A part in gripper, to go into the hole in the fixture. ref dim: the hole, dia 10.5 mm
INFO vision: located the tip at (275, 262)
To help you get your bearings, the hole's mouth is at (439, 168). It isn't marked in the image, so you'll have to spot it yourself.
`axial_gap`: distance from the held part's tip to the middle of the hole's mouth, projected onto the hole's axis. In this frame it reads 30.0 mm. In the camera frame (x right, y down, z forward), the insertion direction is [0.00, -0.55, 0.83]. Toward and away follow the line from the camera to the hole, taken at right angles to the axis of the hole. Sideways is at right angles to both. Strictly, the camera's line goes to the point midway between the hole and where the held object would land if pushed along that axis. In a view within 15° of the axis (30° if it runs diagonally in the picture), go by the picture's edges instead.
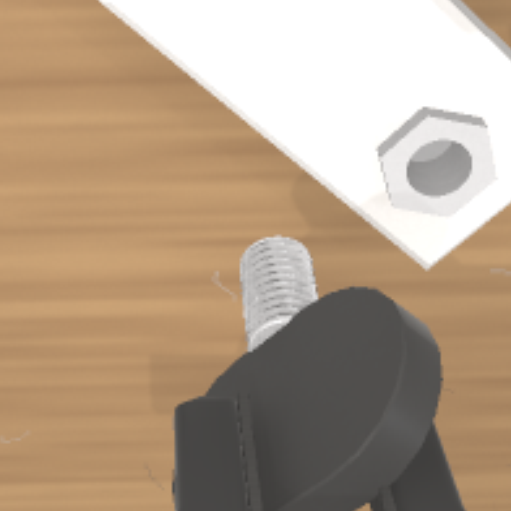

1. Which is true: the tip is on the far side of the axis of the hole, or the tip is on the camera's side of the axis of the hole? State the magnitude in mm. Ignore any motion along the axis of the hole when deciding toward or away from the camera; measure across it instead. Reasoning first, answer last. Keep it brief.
Tip at (275, 262), hole at (439, 168)
Gap along the axis ≈ 30.0 mm
Pushed straight in, it lands at (257, 155)
Its miss has a component of 66.6 px towards the camera
Scale that way ≈ 5.38 px/mm
Offset = 66.6 / 5.38 = 12.4 mm
Answer: 12.4 mm to the camera's side
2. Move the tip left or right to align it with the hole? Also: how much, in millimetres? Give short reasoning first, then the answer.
Tip at (275, 262), hole at (439, 168)
Gap along the axis ≈ 30.0 mm
Pushed straight in, it lands at (257, 155)
Its miss has a component of 169.8 px left
Scale that way ≈ 6.39 px/mm
Offset = 169.8 / 6.39 = 26.6 mm
Answer: 26.6 mm right
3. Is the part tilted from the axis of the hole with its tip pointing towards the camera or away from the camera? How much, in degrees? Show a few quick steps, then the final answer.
If it were straight, the part would be seen about 35° from end-on
It's seen about 40° from end-on
Its back end leans 40 - 35 = 5° away from the camera, so its tip points towards the camera
Answer: 5 deg towards
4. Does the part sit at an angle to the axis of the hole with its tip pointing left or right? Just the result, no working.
right
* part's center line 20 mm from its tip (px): (289, 368)
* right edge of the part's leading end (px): (309, 253)
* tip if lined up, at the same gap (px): (487, 277)
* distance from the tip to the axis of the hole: 29.3 mm
